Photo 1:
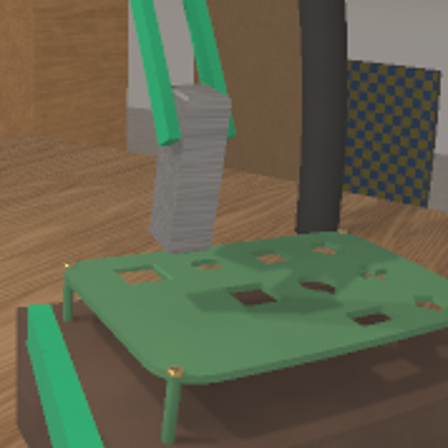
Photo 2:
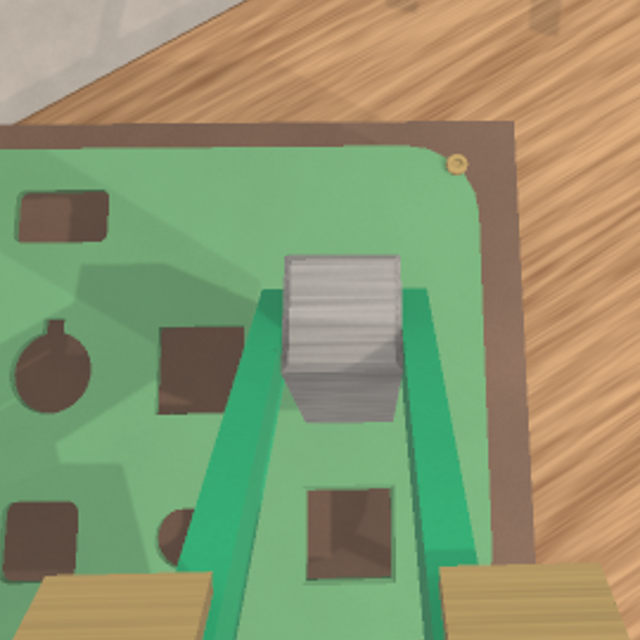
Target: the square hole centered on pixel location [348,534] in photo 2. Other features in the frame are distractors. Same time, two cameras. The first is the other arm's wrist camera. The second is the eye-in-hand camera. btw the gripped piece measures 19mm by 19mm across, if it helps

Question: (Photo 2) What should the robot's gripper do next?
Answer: Swing the gripped piece's rear end 9.0° down in the image, pivoting on its leading end. Shift the gripped piece 3.6 cm down in the image. Then push it straight in.
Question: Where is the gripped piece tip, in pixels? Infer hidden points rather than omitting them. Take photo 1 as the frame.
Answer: (179, 243)
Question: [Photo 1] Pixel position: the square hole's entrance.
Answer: (141, 272)
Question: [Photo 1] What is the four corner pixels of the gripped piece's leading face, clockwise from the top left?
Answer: (152, 236), (187, 232), (206, 250), (170, 254)
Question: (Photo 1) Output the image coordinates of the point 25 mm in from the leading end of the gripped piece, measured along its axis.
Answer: (186, 187)
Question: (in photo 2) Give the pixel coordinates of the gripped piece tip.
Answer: (349, 379)
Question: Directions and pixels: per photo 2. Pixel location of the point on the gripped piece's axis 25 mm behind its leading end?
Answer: (347, 358)
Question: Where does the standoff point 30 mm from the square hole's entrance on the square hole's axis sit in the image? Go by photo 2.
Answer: (345, 556)
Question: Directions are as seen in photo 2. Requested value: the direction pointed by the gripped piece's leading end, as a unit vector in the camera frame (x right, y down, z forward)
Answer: [-0.04, 0.39, 0.92]
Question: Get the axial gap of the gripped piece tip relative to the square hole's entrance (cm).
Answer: 2.6
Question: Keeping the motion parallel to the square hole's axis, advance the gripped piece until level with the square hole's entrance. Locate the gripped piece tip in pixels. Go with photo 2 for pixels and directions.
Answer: (352, 380)
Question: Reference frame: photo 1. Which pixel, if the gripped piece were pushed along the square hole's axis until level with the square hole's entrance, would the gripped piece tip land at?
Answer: (174, 302)
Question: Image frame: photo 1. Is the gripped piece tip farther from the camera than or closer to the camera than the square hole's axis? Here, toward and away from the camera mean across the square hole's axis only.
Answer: closer
